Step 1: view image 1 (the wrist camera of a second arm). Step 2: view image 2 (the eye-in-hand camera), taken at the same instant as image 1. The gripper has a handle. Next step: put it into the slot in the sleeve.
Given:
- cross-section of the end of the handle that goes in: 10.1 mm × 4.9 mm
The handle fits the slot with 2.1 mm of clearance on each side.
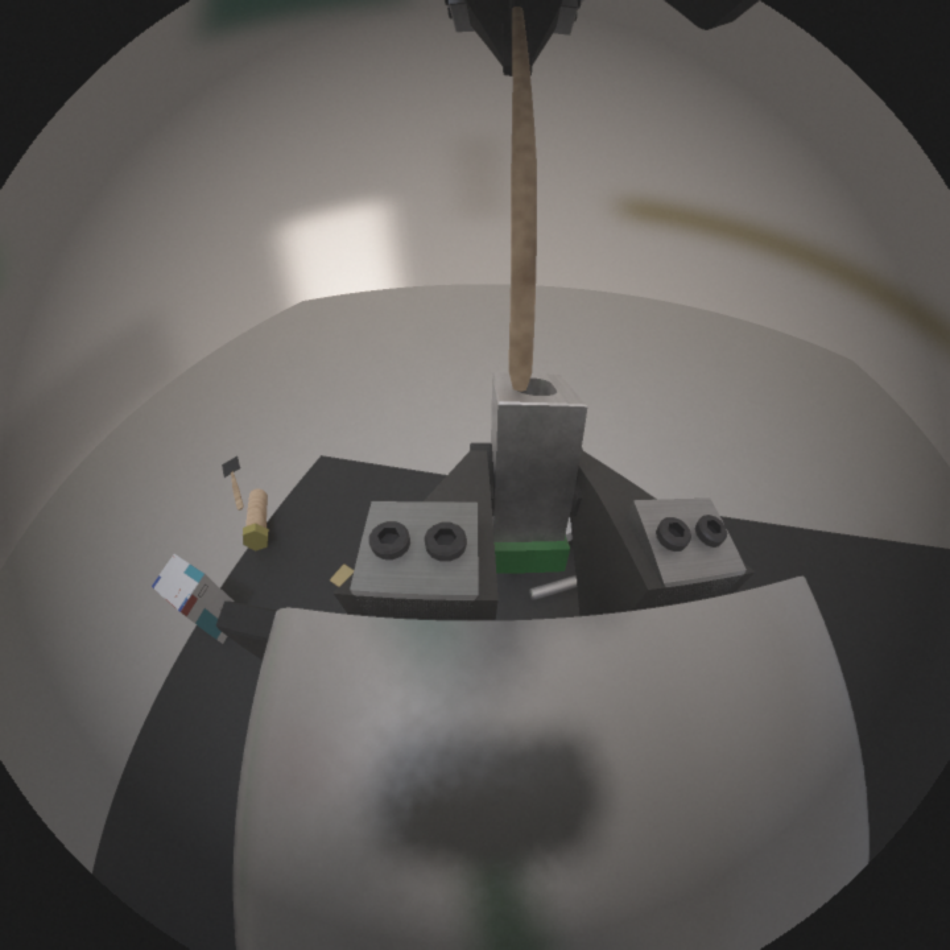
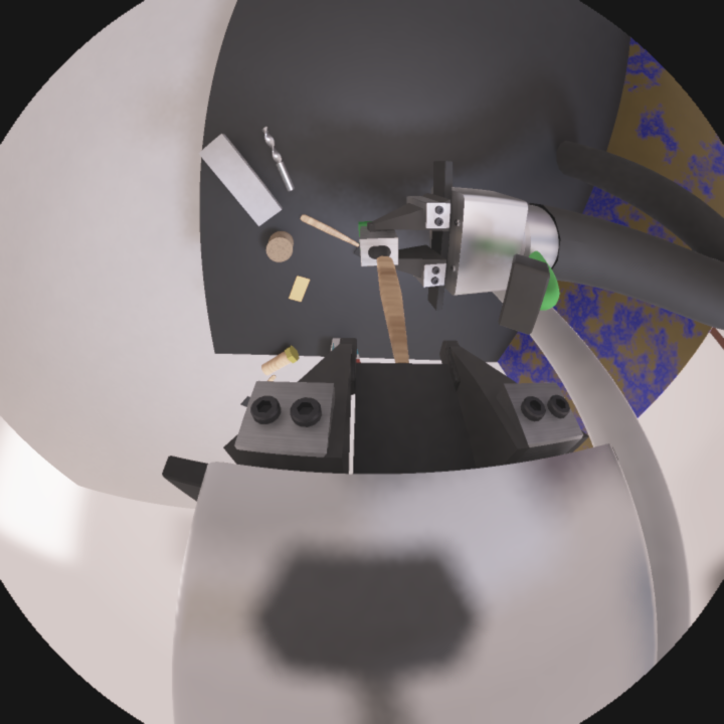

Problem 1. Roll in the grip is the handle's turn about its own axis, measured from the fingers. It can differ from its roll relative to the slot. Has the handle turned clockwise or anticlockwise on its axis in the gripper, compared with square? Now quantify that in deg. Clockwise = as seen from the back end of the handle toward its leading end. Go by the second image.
0°
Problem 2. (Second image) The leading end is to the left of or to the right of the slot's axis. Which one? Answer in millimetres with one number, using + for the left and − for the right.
-2.4
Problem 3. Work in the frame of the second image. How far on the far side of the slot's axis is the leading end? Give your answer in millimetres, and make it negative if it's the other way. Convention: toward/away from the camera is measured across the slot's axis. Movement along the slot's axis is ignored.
+4.3
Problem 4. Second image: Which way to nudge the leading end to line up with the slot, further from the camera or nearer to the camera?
Nearer
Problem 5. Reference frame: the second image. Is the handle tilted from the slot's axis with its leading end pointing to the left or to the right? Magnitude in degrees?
0°
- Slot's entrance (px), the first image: (534, 386)
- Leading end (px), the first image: (519, 386)
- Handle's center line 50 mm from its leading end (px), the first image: (523, 158)
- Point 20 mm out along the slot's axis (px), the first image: (539, 298)
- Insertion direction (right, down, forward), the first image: [0.00, 0.85, 0.52]
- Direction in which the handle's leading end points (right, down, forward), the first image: [0.00, 0.85, 0.52]
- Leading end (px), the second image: (384, 258)
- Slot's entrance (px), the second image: (379, 252)
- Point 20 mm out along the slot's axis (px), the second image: (381, 263)
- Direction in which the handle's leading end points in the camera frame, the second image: [0.01, -0.68, 0.73]
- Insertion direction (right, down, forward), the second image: [0.01, -0.68, 0.73]
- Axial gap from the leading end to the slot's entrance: 0.6 mm
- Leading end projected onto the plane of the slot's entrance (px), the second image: (384, 258)
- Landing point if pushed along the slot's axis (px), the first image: (519, 389)
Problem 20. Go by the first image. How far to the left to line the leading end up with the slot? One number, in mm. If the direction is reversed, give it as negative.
-3.4
